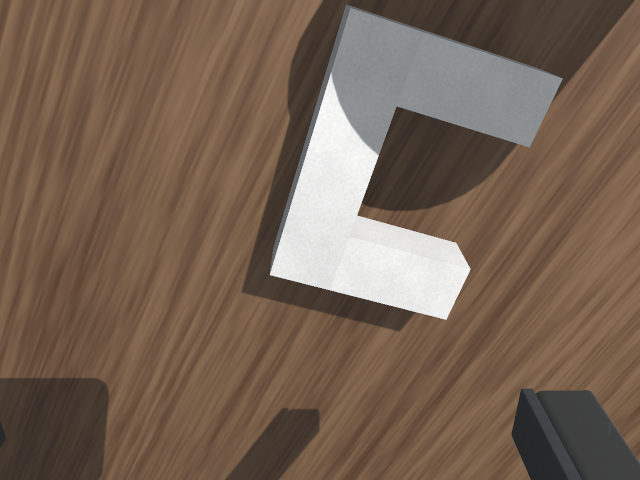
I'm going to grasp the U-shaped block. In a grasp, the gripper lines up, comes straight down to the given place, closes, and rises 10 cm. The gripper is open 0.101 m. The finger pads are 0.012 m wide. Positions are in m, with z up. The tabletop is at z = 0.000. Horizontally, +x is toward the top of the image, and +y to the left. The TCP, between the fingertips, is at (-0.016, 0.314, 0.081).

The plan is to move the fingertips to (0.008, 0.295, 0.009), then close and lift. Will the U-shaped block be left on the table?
No
